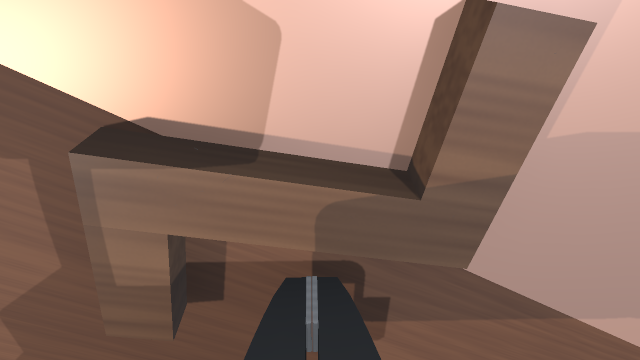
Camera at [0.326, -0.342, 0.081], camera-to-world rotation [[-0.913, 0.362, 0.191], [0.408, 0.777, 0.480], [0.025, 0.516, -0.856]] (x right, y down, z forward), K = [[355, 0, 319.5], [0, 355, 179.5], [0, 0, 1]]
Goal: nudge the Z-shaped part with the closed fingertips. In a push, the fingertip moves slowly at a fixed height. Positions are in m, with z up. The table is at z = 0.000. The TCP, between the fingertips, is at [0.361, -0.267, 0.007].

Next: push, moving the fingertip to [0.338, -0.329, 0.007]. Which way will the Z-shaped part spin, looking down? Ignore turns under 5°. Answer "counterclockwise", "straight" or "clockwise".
counterclockwise
